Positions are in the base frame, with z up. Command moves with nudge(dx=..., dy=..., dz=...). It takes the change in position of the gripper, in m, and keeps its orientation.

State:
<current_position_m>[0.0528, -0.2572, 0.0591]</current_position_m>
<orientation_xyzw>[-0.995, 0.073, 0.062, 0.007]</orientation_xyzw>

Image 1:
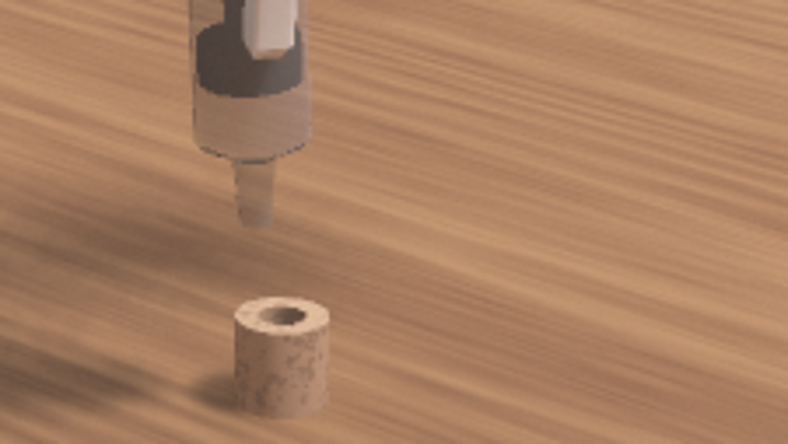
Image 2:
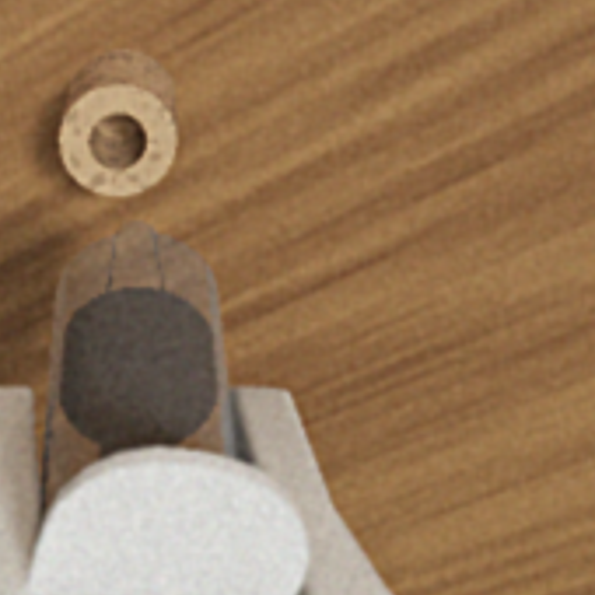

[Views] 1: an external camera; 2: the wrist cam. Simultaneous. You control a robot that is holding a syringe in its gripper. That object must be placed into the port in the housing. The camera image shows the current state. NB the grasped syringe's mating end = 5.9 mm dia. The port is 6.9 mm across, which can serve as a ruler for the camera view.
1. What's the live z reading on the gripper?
0.0591
